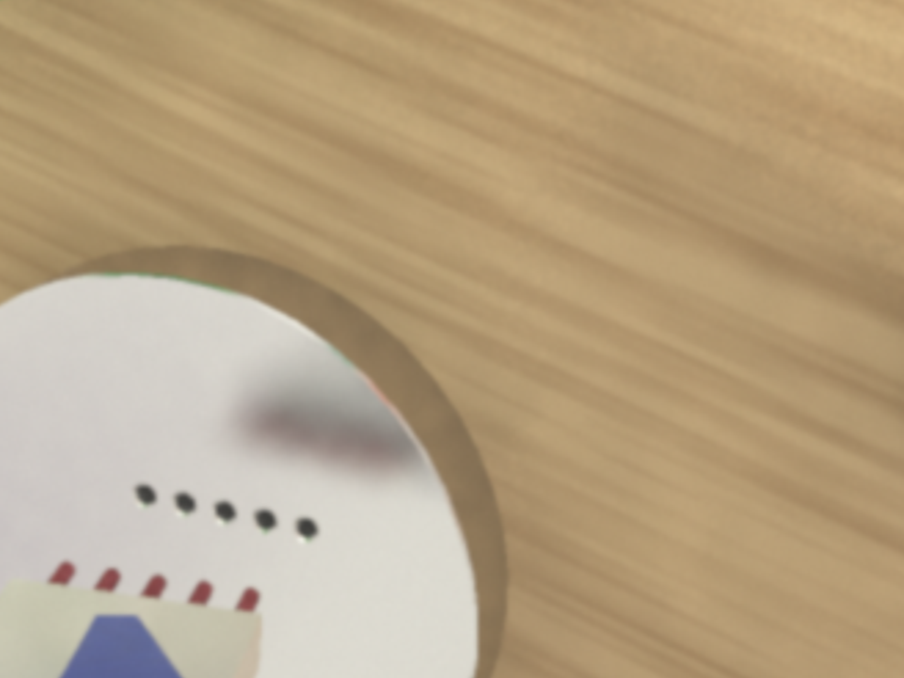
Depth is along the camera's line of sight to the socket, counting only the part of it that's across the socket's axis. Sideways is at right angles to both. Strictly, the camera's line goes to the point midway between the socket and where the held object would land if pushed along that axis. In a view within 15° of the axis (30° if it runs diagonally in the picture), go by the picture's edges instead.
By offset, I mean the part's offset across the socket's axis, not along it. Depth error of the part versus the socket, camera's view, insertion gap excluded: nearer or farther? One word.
nearer
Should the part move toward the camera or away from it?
away
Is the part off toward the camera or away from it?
toward
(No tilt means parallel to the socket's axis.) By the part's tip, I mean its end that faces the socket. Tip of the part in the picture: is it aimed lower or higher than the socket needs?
higher
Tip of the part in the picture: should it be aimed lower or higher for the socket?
lower
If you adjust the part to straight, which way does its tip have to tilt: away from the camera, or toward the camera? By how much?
Toward the camera, 7 degrees
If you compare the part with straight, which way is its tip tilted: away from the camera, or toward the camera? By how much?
Away from the camera, 7 degrees
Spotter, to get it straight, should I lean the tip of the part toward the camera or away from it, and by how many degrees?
Toward the camera, 7°
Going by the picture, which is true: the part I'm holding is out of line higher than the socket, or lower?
lower
